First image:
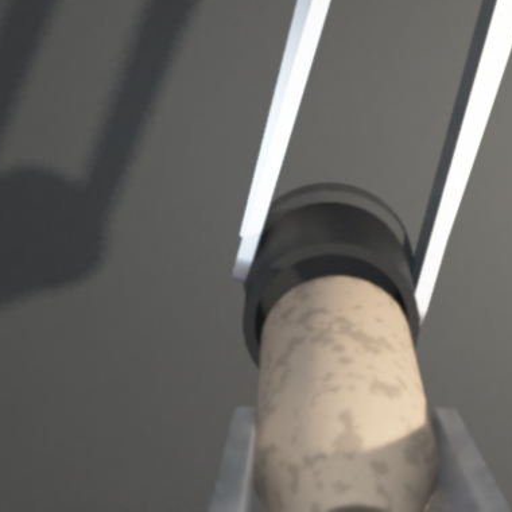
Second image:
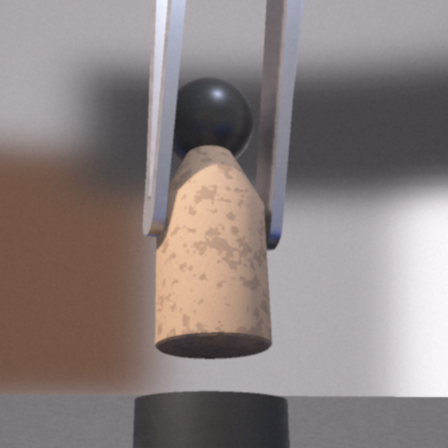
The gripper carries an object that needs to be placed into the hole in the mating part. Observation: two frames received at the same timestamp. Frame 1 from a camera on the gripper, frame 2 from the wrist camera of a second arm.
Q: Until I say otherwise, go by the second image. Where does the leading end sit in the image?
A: (213, 348)
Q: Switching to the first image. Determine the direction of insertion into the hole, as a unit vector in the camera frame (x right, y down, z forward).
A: [-0.02, -0.27, 0.96]
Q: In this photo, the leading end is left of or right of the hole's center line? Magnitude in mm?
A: 0.5 mm right
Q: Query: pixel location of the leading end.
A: (335, 341)
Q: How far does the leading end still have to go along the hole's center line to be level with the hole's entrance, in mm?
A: 10.1 mm
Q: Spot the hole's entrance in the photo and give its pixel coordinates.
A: (331, 324)
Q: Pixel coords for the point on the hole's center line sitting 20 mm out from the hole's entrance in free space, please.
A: (335, 391)
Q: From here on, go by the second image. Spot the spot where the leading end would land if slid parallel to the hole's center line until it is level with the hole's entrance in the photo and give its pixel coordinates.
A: (213, 399)
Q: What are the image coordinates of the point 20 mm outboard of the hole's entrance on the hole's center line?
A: (209, 304)
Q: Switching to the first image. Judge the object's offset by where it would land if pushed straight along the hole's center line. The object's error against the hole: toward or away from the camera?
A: Toward
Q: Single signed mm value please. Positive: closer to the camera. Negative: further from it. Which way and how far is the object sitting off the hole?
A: 2.6
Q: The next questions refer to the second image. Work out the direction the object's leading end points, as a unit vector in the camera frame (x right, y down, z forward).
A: [0.00, 0.93, -0.37]
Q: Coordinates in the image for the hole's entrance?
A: (210, 401)
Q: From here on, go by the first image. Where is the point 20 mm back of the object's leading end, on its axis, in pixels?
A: (342, 419)
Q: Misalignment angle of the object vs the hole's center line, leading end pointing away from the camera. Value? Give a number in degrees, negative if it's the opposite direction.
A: -1
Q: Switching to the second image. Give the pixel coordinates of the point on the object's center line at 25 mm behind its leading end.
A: (210, 234)
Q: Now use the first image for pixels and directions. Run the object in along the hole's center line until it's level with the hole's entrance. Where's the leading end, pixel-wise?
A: (333, 310)
